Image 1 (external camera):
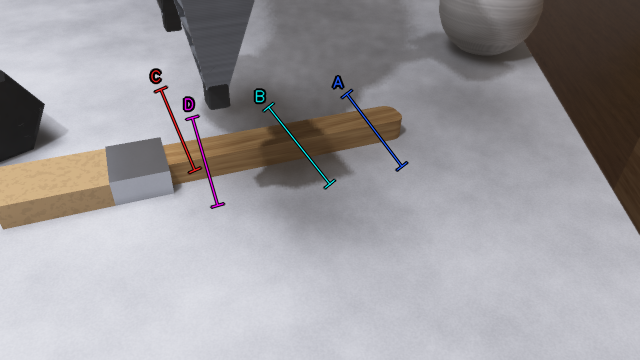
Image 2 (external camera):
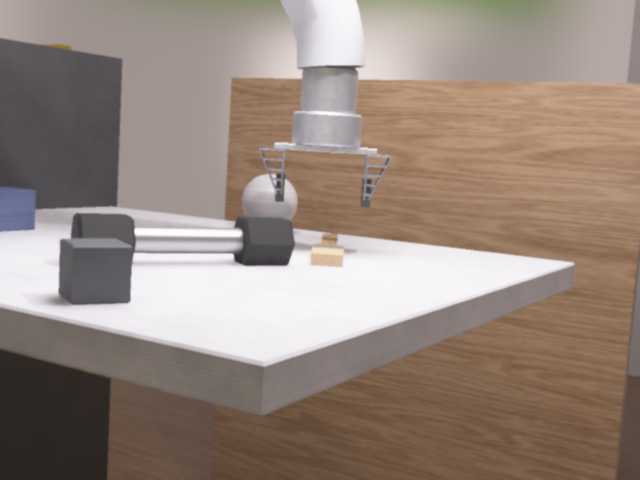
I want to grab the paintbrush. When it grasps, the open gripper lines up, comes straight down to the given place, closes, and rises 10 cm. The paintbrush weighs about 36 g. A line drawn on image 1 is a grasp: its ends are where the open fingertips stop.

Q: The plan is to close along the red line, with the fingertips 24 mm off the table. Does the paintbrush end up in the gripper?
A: No
